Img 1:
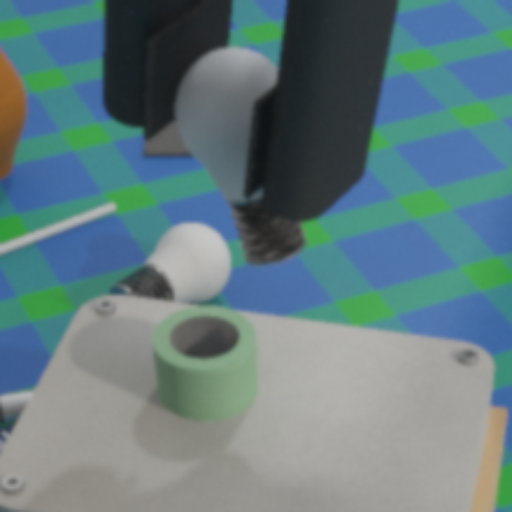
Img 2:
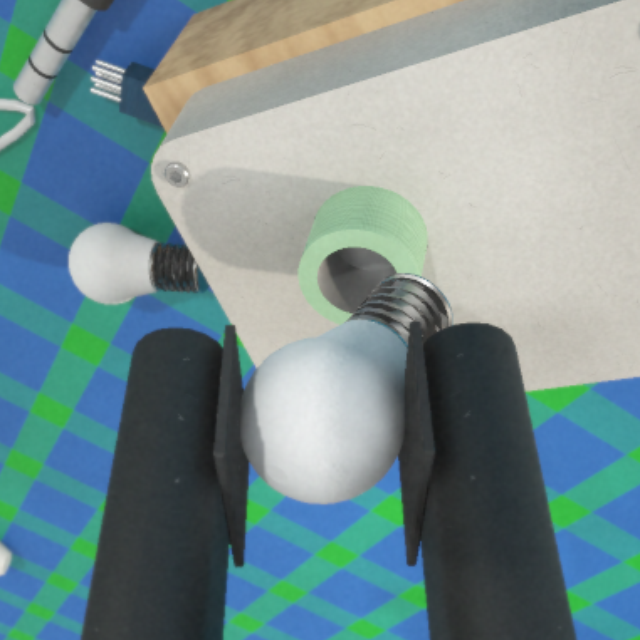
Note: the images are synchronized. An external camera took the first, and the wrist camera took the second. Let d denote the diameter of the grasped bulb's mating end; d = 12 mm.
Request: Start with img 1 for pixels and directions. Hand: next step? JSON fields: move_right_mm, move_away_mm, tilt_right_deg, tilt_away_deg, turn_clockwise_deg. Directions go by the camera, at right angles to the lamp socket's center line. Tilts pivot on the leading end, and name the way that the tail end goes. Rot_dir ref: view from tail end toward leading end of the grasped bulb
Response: {"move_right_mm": -13.8, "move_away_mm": -1.4, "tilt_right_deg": 15, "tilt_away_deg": -14, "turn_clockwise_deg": 0}
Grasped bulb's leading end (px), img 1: x=276, y=252
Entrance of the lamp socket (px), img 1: x=204, y=337
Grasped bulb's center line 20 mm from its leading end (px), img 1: x=243, y=141
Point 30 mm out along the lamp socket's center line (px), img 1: x=194, y=190
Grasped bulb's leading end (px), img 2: x=414, y=309
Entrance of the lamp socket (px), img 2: x=357, y=282
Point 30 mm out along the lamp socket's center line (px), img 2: x=322, y=418
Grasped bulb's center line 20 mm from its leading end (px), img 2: x=341, y=397
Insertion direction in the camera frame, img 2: [0.21, -0.75, 0.63]
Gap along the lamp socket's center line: 16 mm
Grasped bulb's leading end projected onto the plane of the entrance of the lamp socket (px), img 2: x=427, y=238
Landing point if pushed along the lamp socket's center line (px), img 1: x=278, y=329

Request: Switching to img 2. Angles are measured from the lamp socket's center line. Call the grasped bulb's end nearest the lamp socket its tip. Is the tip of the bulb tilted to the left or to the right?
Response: The tip is tilted to the right.
